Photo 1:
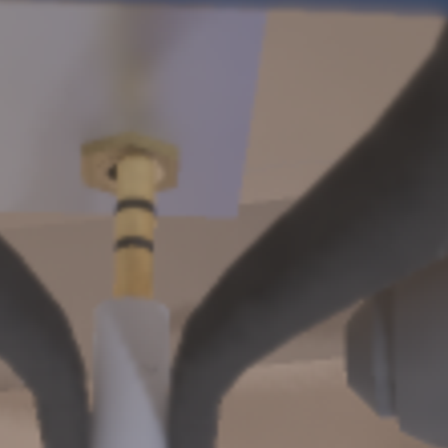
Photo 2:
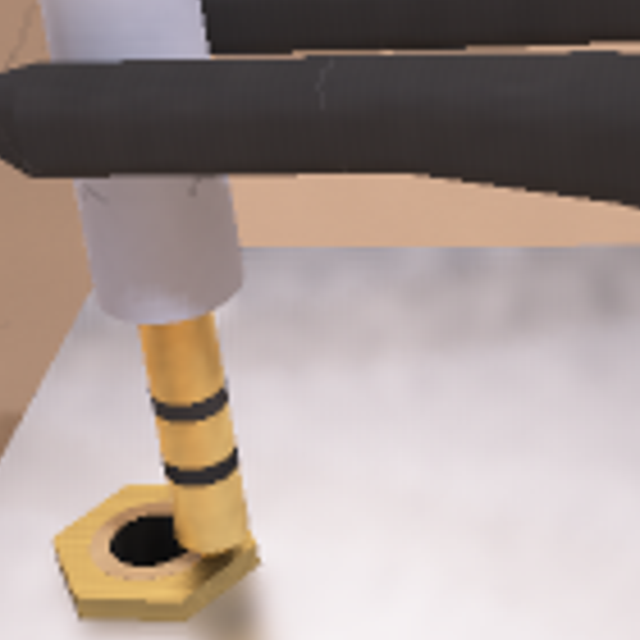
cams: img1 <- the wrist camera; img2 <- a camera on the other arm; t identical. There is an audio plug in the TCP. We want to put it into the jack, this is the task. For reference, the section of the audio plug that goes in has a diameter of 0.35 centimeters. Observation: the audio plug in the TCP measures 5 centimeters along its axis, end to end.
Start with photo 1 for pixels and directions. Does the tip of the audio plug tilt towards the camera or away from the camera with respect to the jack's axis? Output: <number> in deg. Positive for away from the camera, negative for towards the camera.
1

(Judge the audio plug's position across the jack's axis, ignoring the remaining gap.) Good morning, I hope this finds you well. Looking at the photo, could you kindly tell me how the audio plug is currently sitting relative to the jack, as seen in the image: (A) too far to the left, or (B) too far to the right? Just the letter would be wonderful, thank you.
B

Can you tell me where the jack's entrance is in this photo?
x=130, y=172

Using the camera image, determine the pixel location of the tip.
x=136, y=161

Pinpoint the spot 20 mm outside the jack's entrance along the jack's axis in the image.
x=128, y=386

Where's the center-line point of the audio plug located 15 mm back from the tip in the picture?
x=132, y=324

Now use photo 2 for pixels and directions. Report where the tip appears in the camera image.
x=214, y=539

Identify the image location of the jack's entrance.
x=153, y=540

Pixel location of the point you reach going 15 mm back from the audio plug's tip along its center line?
x=166, y=265

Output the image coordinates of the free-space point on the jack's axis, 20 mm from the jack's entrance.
x=77, y=179

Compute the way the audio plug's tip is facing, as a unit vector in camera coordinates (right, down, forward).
[0.15, 0.90, 0.41]

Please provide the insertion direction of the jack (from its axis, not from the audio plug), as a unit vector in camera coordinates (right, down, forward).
[0.17, 0.89, 0.42]

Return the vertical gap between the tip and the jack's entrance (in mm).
0.6

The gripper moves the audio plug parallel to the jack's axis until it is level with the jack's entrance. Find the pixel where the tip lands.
x=216, y=550

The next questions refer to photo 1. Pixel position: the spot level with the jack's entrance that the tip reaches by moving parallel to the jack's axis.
x=136, y=154
